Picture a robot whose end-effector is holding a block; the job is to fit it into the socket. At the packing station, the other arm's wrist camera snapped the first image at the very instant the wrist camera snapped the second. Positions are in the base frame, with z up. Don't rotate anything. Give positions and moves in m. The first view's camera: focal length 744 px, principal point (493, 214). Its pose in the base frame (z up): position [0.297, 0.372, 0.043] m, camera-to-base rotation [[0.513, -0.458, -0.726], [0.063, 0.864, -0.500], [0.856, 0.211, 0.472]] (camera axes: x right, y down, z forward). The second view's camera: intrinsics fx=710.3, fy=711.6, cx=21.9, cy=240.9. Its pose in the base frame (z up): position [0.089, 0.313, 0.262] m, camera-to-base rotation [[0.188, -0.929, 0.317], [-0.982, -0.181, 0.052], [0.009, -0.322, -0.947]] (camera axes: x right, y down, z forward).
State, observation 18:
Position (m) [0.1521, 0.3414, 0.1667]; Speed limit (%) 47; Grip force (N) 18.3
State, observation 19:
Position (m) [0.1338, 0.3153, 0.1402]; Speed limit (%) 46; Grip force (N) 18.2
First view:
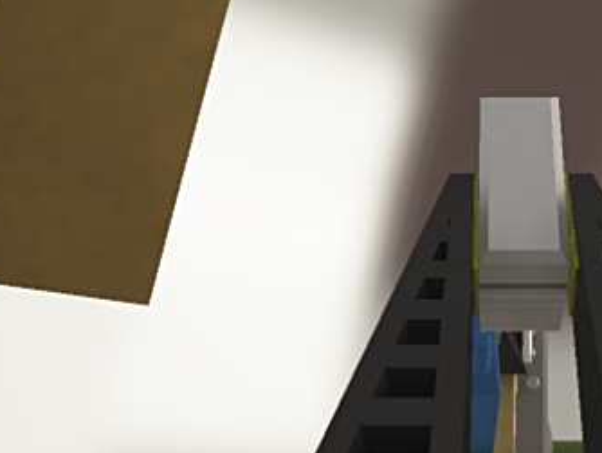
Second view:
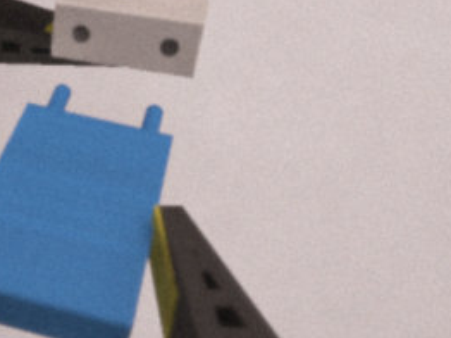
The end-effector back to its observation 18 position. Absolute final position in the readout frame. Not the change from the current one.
[0.1521, 0.3414, 0.1667]

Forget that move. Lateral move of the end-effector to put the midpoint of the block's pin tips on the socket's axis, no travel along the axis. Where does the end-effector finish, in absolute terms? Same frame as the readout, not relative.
[0.1377, 0.3156, 0.1468]

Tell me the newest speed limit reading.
46%
